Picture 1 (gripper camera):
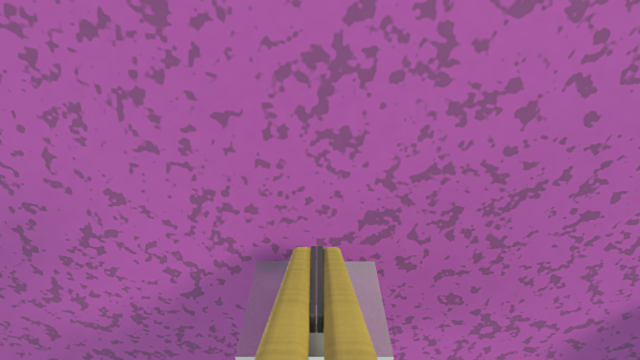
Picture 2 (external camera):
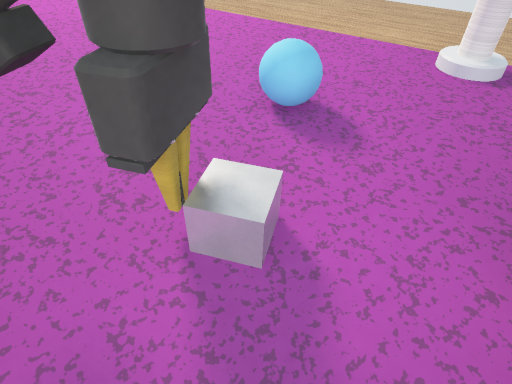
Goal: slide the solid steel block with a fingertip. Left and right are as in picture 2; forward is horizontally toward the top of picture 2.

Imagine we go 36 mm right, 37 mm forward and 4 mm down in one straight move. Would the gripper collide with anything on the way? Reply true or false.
true
